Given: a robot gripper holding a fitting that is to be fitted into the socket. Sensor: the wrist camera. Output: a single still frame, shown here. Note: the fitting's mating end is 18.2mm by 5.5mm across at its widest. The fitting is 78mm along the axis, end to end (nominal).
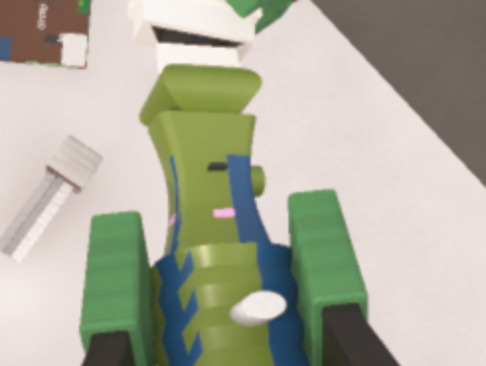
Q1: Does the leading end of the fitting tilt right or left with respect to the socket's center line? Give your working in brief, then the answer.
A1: Leading end at x=193, y=52
50 mm back along its center line: x=221, y=279
If it were straight, that would be at x=184, y=282
The difference has a component of 36.0 px right
At about 5.3 px/mm, that's 36.0 / 5.3 = 6.8 mm
Its back end leans asin(6.8 / 50) = 8° that way, so its leading end points left
So: Left
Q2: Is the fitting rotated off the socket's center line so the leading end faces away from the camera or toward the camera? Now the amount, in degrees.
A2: Away, 1°
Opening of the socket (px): x=193, y=42
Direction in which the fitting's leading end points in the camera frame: [-0.14, -0.88, 0.45]
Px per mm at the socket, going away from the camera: 2.3
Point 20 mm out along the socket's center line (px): x=190, y=125
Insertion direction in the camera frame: [0.00, -0.89, 0.45]
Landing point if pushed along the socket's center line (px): x=193, y=42
